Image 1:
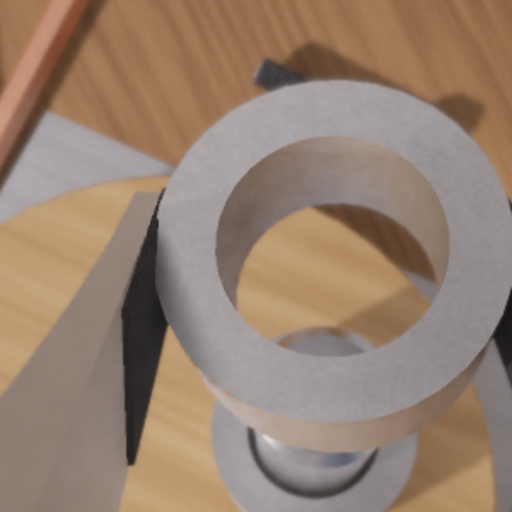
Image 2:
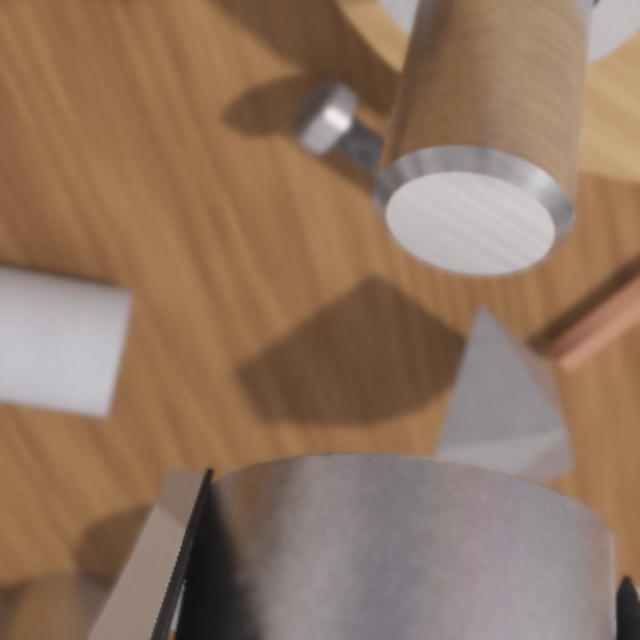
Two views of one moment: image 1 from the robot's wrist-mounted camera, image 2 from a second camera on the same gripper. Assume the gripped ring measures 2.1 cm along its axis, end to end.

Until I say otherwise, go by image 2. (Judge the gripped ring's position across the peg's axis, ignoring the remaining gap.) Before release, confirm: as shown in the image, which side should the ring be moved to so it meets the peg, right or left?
Right

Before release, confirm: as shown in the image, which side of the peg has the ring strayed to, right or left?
Left

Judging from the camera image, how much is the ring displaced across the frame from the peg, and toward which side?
1.3 mm toward the left

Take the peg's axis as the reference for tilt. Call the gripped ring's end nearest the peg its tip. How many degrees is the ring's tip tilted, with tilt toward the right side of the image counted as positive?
-4°

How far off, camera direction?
7.1 mm too far from the camera.

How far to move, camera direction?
7.1 mm toward the camera.

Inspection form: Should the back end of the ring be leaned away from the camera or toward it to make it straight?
The back end should be leaned 3° toward the camera.
